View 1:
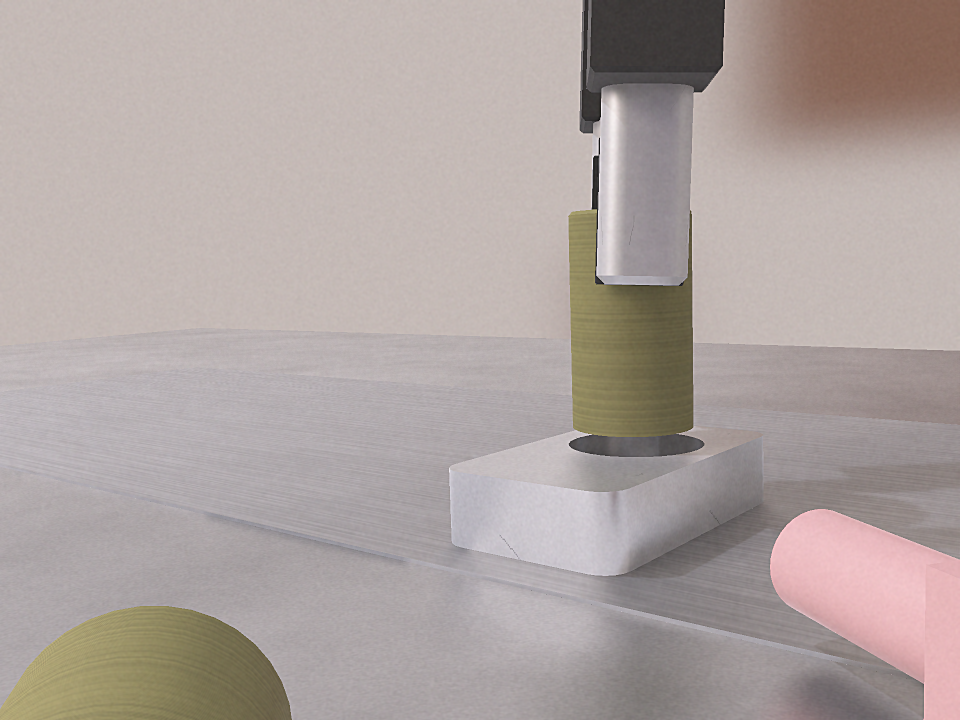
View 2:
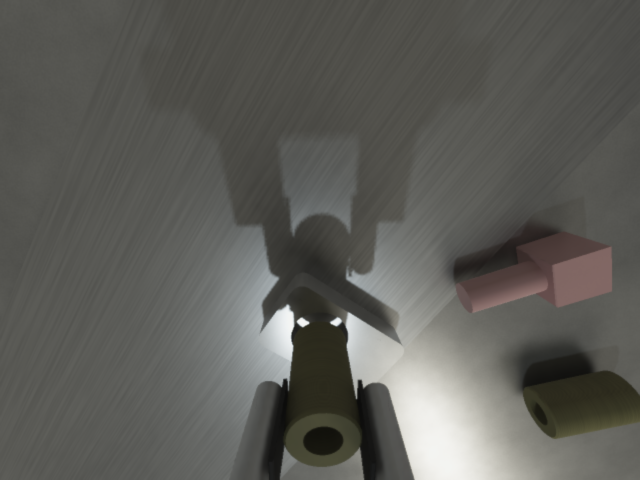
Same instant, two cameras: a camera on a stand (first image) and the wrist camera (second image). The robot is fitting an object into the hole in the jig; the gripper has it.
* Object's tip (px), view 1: (632,425)
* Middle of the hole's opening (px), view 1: (635,443)
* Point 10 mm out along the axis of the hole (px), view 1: (635,401)
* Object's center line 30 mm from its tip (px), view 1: (630,297)
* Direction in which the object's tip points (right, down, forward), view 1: [0.03, 0.99, 0.11]
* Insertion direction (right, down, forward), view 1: [0.03, 0.99, 0.10]
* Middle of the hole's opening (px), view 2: (319,337)
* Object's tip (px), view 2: (319,343)
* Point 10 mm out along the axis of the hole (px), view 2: (320,350)
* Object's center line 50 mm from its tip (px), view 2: (323,440)
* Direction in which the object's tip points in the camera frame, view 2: [-0.03, -0.31, 0.95]
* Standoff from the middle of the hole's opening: 4.2 mm
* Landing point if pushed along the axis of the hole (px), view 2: (319,338)
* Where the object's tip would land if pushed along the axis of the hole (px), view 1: (632,443)

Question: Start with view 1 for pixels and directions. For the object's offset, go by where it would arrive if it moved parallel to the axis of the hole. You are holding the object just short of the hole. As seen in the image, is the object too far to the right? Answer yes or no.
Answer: No

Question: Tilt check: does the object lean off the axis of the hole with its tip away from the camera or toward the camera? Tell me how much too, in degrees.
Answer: 0°

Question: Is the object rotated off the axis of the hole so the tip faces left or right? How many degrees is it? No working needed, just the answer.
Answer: 0°
